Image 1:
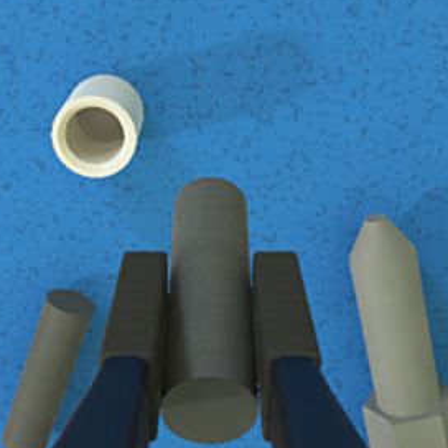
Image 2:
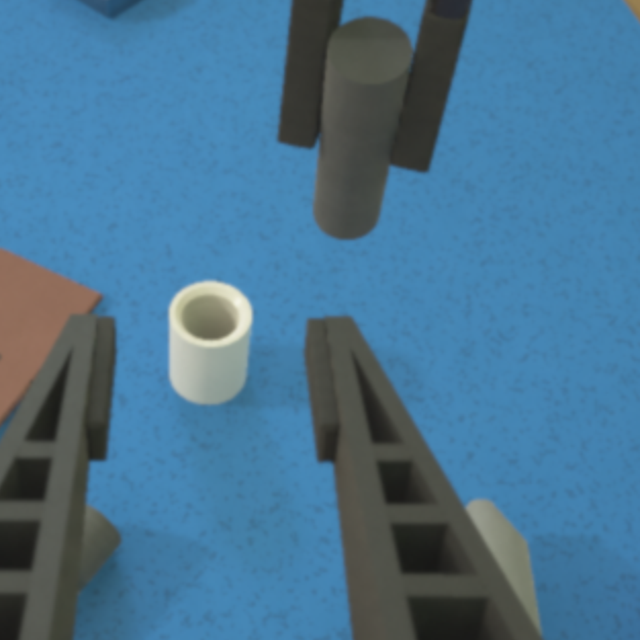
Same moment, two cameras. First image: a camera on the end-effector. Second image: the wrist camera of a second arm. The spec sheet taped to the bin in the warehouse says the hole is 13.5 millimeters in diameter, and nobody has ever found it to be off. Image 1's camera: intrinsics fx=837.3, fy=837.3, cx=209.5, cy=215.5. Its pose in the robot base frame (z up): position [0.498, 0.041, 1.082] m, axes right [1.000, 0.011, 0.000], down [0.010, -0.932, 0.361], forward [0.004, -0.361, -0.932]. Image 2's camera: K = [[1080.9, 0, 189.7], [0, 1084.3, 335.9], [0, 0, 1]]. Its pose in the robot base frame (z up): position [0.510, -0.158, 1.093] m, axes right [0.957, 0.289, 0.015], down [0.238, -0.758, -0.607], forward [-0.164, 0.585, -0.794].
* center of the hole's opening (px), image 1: [94, 137]
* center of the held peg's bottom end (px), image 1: [210, 207]
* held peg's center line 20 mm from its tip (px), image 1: [210, 279]
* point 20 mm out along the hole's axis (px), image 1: [81, 164]
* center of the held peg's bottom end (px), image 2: [346, 211]
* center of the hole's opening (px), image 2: [210, 313]
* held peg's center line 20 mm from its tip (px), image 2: [355, 151]
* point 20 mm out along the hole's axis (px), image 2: [213, 254]
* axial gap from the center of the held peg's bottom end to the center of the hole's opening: 41.8 mm
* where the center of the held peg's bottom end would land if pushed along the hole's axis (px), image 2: [321, 343]
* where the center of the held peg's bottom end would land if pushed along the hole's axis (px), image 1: [210, 141]
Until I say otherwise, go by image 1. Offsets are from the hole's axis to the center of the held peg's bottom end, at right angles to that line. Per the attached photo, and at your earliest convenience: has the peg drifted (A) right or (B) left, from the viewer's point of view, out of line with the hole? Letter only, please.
A
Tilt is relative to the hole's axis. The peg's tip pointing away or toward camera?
toward
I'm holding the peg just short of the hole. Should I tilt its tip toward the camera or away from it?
Away from the camera.
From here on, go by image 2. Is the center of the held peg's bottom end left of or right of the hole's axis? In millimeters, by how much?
25.4 mm right
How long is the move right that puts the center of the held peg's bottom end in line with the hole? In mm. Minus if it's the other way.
-25.4
